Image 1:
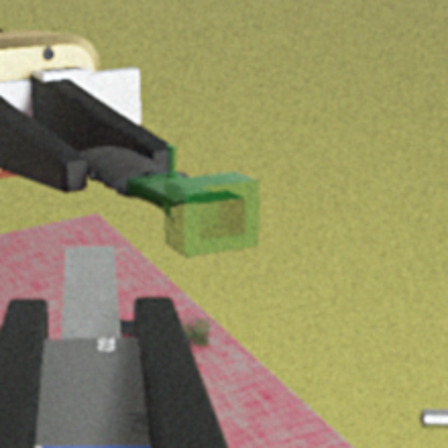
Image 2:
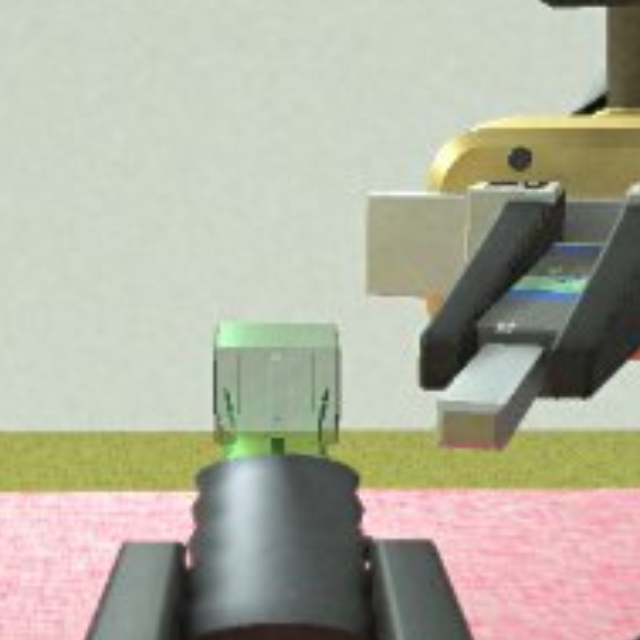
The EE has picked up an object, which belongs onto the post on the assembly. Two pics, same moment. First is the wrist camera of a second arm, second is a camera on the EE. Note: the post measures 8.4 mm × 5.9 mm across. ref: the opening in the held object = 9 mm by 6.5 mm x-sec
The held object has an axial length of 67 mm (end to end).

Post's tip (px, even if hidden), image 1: x=89, y=259
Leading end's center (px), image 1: x=222, y=219
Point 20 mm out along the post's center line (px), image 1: x=89, y=219
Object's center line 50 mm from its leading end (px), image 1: x=124, y=170
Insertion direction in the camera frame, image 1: [-0.01, 0.49, -0.87]
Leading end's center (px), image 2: x=276, y=371
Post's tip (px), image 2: x=468, y=427
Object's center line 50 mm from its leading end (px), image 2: x=278, y=555
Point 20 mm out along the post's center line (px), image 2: x=434, y=472
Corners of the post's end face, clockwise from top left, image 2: x=443, y=410, x=495, y=413, x=493, y=444, x=442, y=441
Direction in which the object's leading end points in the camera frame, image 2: [-0.01, -0.49, 0.87]
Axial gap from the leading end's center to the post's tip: 2.9 mm
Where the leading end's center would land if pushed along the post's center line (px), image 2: x=283, y=366
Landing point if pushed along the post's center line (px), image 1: x=224, y=225
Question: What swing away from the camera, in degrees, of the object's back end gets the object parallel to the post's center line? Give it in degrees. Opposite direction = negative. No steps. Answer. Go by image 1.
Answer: -4
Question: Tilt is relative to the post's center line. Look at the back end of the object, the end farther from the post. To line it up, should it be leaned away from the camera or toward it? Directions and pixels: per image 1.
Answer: Toward it
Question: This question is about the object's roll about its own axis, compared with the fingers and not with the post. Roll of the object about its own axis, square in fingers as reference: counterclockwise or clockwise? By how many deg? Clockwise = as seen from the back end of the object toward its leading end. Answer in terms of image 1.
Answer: 0°
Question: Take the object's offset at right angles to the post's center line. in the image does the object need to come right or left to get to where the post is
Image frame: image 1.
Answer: left
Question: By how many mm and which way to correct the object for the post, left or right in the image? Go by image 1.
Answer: 24.2 mm left
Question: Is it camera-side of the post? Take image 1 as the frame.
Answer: Yes.
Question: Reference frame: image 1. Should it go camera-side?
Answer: No.
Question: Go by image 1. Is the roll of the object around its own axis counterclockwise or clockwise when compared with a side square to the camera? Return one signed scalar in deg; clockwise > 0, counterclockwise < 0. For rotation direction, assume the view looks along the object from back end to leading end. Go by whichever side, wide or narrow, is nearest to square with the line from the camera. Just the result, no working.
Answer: 31
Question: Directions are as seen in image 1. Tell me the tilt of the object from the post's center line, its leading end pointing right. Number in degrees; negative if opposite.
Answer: 19
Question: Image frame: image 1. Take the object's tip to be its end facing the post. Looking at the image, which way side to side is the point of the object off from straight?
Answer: Right
